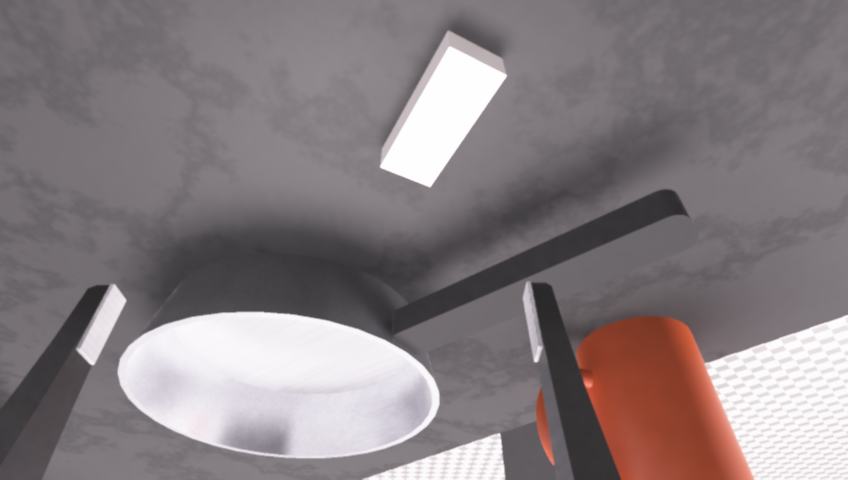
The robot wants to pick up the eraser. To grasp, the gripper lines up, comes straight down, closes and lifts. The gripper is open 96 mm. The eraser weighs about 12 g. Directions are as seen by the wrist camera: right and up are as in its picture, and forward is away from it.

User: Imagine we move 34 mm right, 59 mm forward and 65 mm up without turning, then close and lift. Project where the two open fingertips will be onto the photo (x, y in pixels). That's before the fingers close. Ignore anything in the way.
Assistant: (317, 92) and (586, 91)

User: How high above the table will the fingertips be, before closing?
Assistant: 8 mm

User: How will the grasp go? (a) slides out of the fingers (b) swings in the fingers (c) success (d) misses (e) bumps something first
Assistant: c

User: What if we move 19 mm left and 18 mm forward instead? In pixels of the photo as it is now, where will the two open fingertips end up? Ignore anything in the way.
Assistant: (89, 285) and (441, 283)

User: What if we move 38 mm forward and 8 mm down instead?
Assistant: (193, 305) and (500, 303)
